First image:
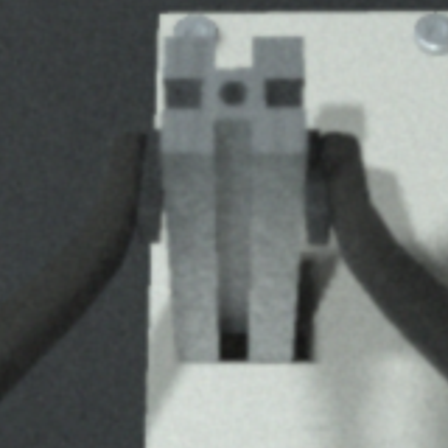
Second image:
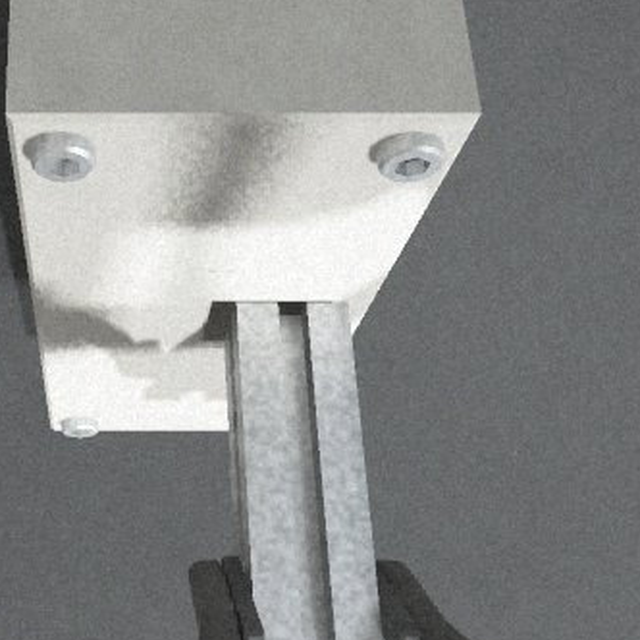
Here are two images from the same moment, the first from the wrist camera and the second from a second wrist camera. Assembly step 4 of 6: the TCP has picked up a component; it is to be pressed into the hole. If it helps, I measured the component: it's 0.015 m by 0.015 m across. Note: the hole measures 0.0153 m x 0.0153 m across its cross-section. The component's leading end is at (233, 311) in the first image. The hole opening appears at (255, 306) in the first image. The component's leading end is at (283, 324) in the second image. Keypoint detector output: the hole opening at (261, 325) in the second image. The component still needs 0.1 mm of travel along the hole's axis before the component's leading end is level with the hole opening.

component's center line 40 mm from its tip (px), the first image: (233, 140)
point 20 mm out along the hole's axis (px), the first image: (257, 228)
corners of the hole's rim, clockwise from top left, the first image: (198, 256), (312, 256), (315, 359), (197, 358)
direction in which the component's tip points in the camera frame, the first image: [0.05, 0.52, 0.85]
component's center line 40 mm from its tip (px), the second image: (305, 617)
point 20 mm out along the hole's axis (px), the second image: (270, 463)
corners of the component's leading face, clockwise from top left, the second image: (236, 302), (348, 302), (325, 344), (224, 344)
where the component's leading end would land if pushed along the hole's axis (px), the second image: (283, 323)
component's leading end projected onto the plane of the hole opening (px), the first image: (233, 311)
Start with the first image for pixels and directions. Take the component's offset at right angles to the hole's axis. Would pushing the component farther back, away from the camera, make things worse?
No
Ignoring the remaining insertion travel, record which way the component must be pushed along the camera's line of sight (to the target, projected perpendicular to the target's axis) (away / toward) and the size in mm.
Away, 0.8 mm
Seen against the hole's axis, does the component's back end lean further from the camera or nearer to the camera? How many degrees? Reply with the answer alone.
0°
